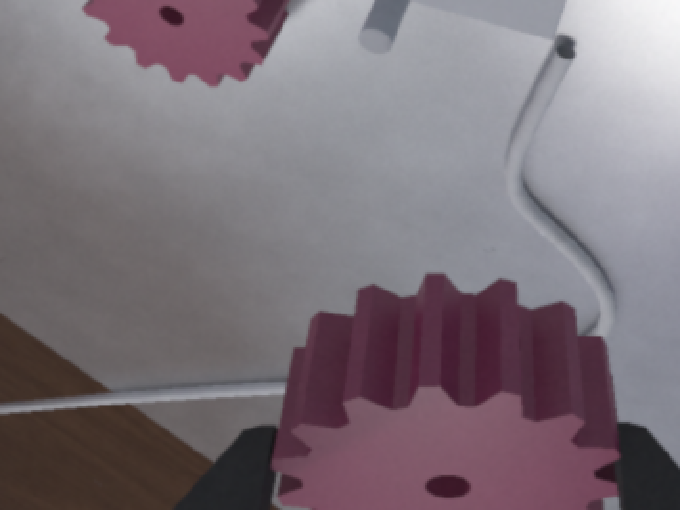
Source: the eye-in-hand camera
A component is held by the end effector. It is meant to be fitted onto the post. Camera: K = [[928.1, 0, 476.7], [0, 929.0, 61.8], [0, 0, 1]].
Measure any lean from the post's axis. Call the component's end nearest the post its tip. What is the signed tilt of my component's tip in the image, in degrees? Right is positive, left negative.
-10°
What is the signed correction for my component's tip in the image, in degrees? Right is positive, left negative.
10°
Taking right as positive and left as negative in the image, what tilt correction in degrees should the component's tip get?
10°
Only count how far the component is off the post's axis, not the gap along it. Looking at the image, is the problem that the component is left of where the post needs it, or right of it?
It's right of it.
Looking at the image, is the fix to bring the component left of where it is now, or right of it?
The fix is to bring it left.
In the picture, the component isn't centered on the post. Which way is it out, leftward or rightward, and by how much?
Rightward, 27.0 mm
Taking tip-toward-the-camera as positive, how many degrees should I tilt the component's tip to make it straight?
9 degrees
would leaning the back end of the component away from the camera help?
yes
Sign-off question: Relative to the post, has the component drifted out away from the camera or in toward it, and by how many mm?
Out away from the camera, 14.6 mm
